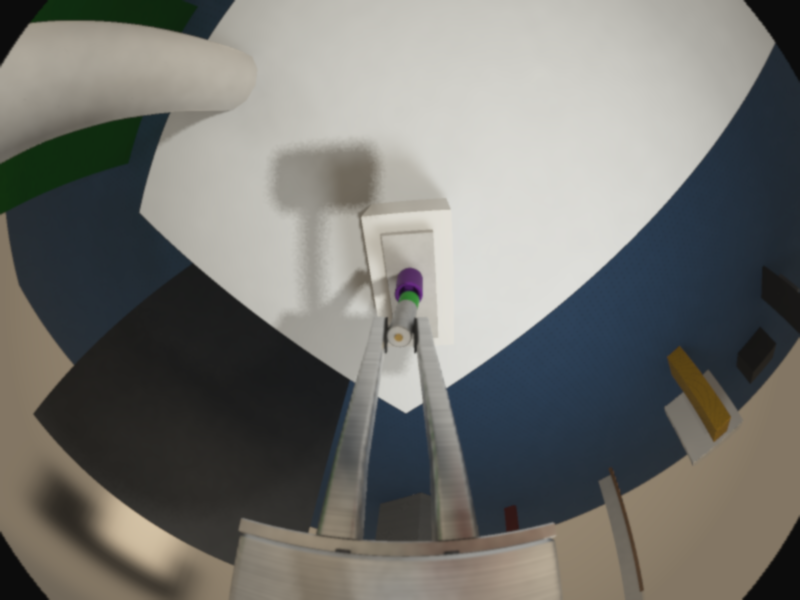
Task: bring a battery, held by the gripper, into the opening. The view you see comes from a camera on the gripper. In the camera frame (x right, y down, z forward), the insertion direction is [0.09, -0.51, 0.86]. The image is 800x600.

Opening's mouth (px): (408, 295)
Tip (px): (409, 300)
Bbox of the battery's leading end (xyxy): [399, 291, 419, 309]
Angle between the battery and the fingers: 15.0°
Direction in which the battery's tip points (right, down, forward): [0.16, -0.41, 0.90]
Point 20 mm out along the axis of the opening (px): (407, 308)
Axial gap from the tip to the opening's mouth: 29.2 mm
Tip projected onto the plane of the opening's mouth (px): (411, 281)

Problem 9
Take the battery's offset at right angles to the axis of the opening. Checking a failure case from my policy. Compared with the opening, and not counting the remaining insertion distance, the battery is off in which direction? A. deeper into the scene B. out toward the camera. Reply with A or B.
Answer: B

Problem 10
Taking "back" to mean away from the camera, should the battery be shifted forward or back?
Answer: back

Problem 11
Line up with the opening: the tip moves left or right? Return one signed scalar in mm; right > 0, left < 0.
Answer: -1.1

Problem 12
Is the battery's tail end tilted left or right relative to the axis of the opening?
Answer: Left

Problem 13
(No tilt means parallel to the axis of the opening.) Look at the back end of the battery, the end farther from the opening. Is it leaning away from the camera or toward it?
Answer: Toward it

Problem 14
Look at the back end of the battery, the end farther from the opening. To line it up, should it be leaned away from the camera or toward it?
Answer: Away
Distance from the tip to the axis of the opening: 12.6 mm
